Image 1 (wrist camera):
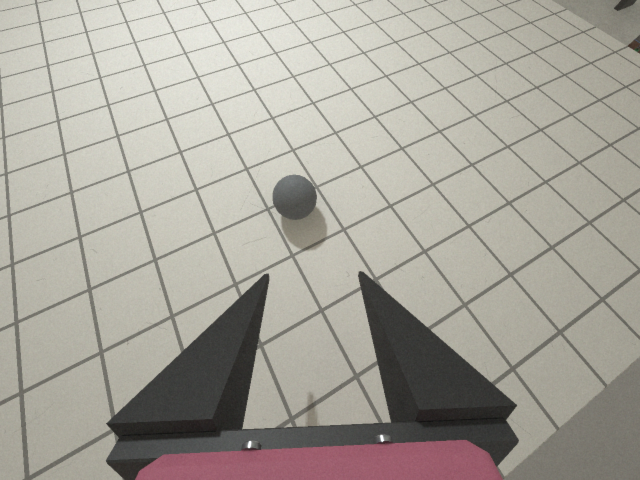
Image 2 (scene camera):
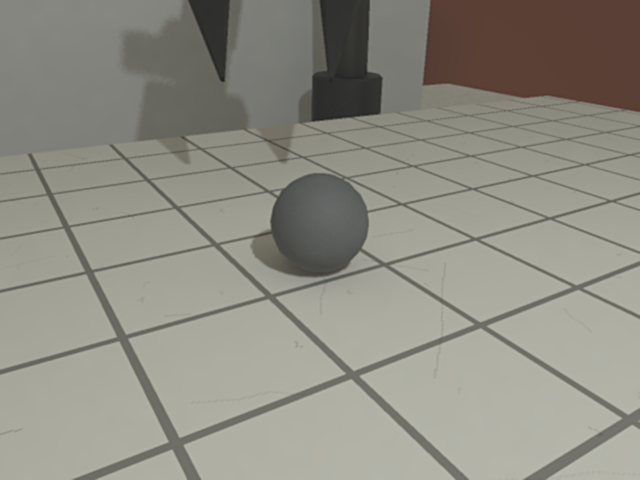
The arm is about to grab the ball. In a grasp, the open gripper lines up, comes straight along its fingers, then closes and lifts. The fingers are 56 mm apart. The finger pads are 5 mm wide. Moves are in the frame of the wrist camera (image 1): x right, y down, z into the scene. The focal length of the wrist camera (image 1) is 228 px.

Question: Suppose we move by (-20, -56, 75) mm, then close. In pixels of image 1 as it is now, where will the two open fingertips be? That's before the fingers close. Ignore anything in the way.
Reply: (265, 204) and (324, 203)

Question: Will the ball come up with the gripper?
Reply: Yes

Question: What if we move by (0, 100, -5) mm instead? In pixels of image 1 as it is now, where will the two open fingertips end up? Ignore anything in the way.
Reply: (267, 443) and (359, 439)

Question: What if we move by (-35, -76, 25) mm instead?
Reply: (230, 167) and (306, 166)

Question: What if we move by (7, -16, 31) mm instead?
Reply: (287, 248) and (360, 247)

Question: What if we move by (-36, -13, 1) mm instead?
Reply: (212, 255) and (301, 253)

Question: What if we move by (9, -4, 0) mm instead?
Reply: (283, 269) and (372, 266)

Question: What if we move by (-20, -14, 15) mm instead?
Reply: (245, 252) and (326, 250)

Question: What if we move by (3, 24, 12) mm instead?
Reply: (277, 309) and (359, 306)

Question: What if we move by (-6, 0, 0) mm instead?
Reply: (260, 276) and (349, 273)
